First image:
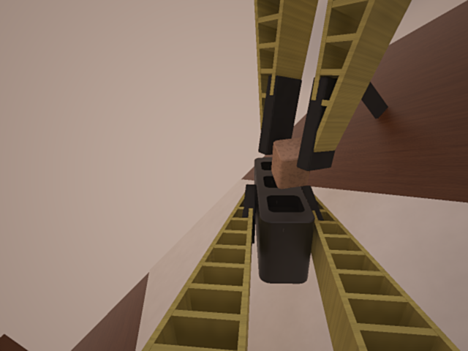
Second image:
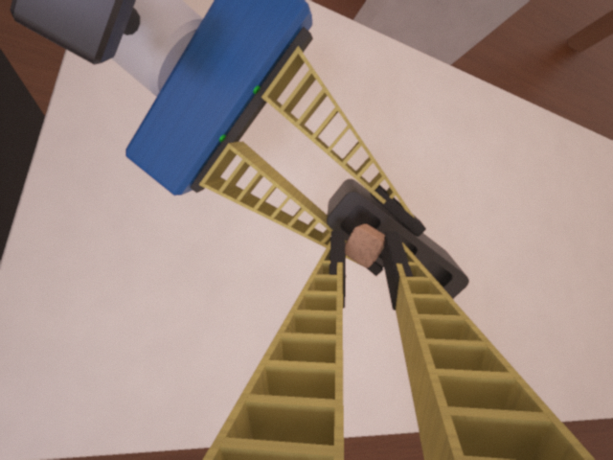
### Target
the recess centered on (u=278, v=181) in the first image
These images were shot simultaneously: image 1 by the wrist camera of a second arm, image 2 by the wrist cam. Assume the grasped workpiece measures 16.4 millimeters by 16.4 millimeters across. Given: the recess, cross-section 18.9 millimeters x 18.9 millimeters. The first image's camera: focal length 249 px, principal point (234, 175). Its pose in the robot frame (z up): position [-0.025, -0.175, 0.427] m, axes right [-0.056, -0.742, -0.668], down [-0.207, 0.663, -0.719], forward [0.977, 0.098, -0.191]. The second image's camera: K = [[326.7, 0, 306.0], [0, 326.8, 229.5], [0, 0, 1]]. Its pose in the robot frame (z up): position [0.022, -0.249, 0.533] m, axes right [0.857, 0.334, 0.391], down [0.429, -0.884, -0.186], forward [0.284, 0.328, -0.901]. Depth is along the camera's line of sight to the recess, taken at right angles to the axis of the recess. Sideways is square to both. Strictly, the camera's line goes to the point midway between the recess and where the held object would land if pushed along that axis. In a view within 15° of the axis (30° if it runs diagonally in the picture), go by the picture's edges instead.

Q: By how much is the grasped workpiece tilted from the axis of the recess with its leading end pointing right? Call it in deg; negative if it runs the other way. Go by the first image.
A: -3
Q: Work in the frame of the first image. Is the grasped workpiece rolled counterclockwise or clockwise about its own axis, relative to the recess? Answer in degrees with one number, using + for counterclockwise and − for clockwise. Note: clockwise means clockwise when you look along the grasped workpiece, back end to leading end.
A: 10
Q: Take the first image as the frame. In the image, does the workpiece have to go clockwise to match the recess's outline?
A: Yes.
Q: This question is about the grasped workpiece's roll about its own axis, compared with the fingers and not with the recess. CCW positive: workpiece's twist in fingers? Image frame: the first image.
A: -30°
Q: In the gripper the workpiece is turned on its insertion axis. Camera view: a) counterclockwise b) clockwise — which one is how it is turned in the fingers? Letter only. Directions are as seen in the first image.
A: b
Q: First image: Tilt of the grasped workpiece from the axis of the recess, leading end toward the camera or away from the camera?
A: Away
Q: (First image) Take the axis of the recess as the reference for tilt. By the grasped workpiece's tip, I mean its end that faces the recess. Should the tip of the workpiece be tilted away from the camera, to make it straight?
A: No
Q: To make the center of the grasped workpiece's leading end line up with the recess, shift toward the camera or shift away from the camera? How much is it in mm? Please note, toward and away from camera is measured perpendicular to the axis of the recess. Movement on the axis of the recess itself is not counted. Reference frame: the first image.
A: Away, 21 mm
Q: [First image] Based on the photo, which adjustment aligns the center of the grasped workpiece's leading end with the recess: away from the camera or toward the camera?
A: Away
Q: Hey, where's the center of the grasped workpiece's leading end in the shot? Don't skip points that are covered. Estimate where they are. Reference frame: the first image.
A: (288, 177)
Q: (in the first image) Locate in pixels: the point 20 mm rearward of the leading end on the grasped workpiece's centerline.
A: (292, 148)
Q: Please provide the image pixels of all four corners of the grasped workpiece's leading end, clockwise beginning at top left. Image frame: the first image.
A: (271, 169), (297, 166), (307, 185), (278, 189)
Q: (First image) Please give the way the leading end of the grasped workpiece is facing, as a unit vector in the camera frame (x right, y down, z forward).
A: [0.05, 0.71, 0.70]
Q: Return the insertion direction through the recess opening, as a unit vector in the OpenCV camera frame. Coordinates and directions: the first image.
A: [0.02, 0.92, 0.39]
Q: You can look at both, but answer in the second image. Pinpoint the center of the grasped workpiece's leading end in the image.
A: (369, 242)
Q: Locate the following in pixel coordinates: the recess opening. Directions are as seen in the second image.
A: (397, 252)
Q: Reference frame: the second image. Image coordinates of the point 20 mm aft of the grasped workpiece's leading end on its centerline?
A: (362, 247)
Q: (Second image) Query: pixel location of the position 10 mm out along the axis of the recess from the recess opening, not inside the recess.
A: (400, 259)
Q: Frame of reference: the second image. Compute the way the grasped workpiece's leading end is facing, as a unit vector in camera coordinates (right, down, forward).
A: [0.36, -0.09, 0.93]
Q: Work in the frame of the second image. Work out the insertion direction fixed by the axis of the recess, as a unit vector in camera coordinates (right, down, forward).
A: [0.08, -0.34, 0.94]
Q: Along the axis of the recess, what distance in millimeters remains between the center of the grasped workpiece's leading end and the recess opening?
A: 12 mm
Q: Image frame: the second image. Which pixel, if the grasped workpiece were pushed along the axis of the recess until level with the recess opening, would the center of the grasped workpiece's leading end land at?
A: (367, 234)
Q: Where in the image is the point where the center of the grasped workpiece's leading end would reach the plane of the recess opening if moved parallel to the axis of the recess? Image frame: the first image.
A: (287, 196)
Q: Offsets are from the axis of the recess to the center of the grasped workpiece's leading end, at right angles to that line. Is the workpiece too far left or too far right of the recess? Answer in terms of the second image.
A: left
